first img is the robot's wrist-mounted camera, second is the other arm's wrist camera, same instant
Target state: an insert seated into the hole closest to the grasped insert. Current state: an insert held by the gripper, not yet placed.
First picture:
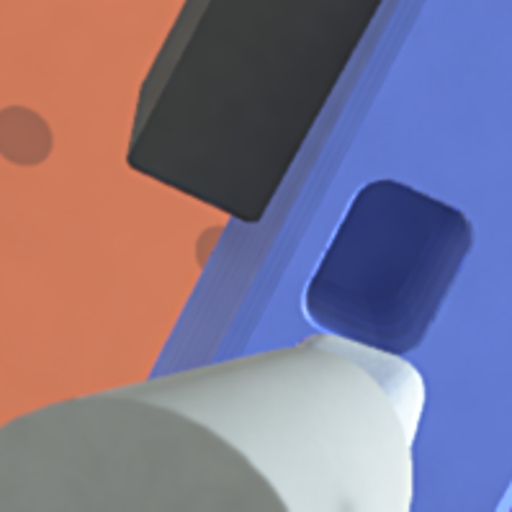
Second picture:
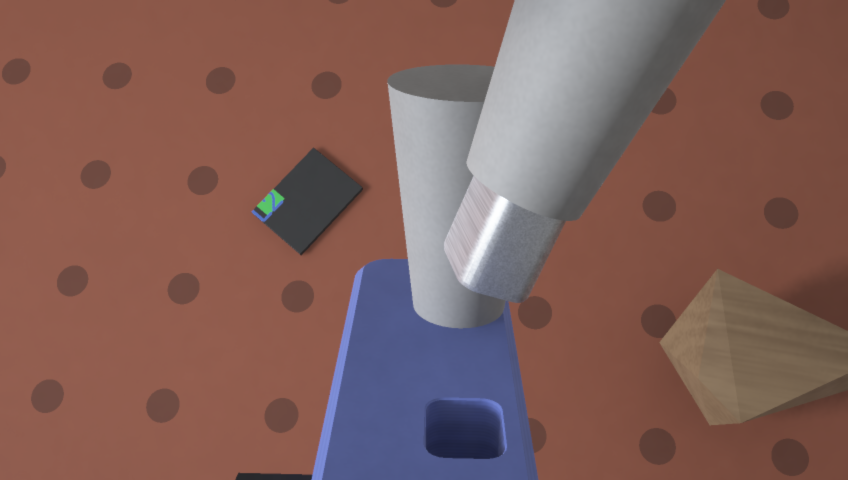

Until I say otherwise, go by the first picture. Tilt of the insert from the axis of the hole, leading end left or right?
right
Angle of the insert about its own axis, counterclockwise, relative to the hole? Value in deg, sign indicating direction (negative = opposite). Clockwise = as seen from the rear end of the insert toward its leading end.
+13
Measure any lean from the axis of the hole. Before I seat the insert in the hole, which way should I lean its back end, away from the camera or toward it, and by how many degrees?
Away from the camera, by 14 degrees.
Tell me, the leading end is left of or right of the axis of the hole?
left
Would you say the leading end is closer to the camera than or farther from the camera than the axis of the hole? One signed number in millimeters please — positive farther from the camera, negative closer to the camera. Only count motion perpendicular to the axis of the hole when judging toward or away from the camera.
+4.4
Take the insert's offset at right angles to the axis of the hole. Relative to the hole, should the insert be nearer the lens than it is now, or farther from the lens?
Nearer
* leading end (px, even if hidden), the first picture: (344, 431)
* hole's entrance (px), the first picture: (387, 269)
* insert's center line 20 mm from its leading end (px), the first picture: (272, 501)
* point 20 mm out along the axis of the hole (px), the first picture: (413, 361)
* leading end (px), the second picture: (483, 273)
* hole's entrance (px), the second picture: (464, 426)
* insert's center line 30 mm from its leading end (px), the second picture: (578, 70)
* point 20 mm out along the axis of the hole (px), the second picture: (469, 295)
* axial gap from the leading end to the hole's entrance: 19.9 mm
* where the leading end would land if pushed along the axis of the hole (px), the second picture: (477, 398)
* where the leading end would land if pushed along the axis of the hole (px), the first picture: (326, 333)
